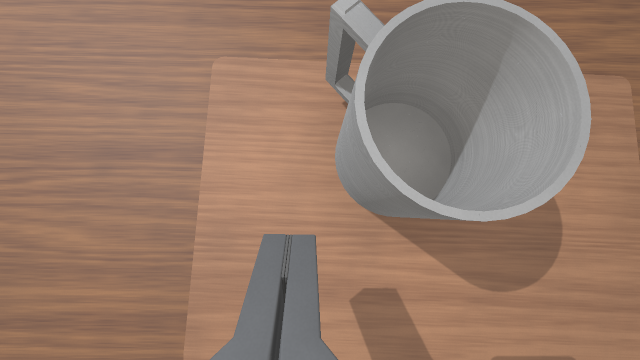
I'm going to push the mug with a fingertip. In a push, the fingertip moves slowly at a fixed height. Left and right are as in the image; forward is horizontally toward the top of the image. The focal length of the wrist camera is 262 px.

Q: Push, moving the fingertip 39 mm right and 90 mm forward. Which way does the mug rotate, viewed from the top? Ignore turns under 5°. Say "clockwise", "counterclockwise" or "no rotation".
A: clockwise
